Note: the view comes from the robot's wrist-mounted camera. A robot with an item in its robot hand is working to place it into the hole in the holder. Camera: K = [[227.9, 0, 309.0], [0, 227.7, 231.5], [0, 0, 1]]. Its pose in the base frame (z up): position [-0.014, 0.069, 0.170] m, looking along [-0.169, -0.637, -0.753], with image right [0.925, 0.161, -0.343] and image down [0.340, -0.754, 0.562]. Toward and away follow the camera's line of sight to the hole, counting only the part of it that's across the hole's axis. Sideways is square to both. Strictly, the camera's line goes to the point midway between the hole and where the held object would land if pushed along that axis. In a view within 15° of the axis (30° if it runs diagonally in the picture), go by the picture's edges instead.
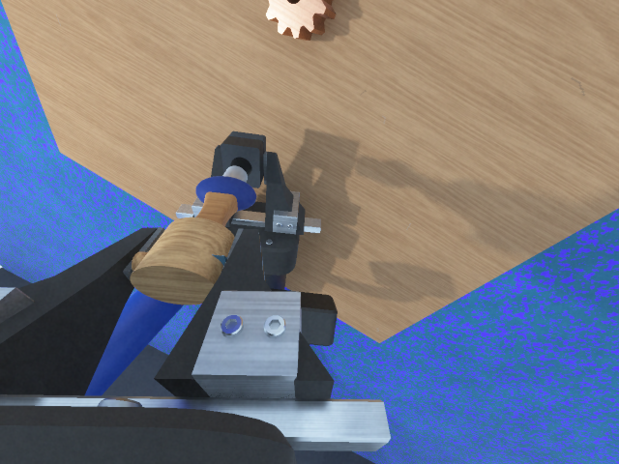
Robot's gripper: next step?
It's lined up and straight, so guide it straight in.
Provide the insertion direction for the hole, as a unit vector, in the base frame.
[-0.34, 0.00, -0.94]
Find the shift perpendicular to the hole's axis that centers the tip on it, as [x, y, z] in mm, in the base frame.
[0.0, 0.1, 0.0]
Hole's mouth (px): (241, 167)
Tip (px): (236, 175)
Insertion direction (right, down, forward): [0.01, -0.64, 0.77]
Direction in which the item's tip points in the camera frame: [0.01, -0.64, 0.77]
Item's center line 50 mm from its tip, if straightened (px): (203, 235)
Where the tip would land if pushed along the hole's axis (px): (241, 167)
